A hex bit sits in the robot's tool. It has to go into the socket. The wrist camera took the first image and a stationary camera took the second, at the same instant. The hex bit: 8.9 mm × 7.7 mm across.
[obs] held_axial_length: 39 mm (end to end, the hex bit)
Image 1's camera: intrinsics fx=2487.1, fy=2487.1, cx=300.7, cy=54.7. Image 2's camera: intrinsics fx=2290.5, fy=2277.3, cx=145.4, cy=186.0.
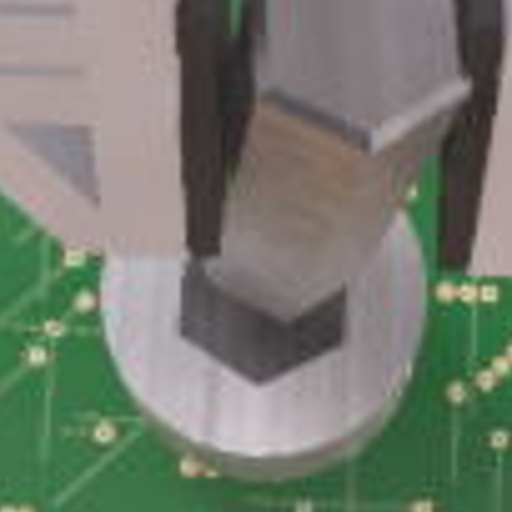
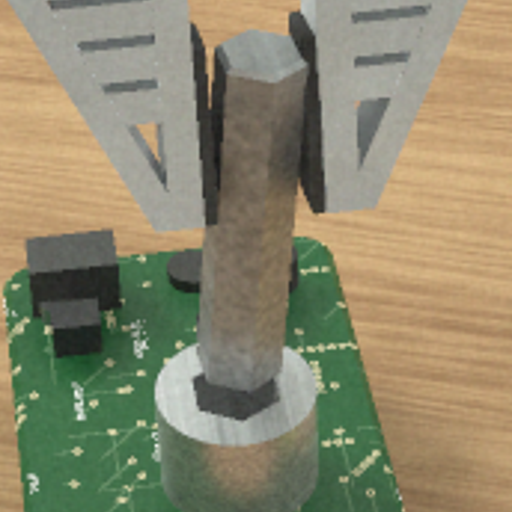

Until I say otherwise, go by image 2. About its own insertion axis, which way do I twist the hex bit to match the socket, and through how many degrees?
Clockwise, through 7 degrees.

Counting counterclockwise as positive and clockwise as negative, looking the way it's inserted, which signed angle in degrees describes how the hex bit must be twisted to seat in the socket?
-7°

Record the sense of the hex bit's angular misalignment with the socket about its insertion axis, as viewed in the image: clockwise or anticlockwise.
anticlockwise

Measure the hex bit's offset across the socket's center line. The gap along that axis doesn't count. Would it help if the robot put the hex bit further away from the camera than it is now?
No

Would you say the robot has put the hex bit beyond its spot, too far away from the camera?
Yes

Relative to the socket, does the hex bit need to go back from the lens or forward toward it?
Forward toward the lens, 2.8 mm.

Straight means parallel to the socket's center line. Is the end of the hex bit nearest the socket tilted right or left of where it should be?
left

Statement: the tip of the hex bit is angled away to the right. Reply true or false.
false
